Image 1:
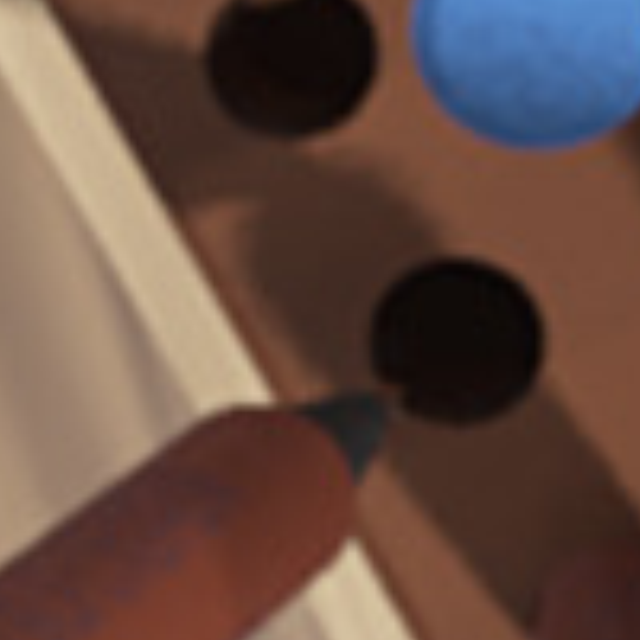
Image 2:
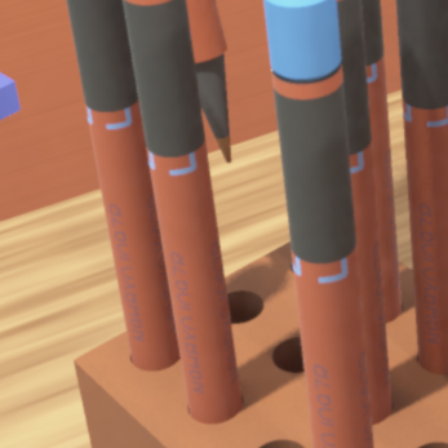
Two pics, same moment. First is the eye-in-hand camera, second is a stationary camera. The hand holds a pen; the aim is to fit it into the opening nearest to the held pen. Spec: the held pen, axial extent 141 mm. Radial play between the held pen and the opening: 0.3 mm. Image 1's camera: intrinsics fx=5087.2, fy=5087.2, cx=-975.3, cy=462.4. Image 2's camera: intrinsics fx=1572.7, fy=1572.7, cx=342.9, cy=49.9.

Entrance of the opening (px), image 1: (457, 341)
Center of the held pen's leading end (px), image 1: (393, 391)
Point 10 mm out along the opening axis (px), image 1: (449, 364)
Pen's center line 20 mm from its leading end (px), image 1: (283, 479)
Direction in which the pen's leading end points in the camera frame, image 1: [0.52, -0.25, 0.82]
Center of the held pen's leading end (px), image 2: (229, 162)
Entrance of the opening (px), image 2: (238, 307)
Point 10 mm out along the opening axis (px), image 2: (233, 270)
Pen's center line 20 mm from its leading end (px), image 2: (206, 72)
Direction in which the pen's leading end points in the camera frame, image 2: [0.21, 0.93, 0.29]
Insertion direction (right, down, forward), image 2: [0.07, 0.86, 0.50]
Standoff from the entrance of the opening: 36 mm
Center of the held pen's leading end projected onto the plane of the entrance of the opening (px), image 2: (247, 299)
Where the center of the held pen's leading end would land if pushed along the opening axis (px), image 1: (426, 309)

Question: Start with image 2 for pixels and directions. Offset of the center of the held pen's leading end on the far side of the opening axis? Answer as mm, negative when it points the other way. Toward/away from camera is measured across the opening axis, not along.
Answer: 2

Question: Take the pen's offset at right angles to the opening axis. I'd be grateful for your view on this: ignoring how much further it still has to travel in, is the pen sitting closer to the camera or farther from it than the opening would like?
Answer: farther

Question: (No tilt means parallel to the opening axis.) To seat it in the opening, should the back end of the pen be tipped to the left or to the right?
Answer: right

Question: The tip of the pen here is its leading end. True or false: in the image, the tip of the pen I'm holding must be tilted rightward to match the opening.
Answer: False

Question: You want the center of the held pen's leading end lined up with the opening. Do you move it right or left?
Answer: Left

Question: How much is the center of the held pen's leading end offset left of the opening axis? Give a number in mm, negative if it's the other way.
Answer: -2

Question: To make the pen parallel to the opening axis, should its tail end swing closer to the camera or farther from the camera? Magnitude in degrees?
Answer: 13.5 degrees closer
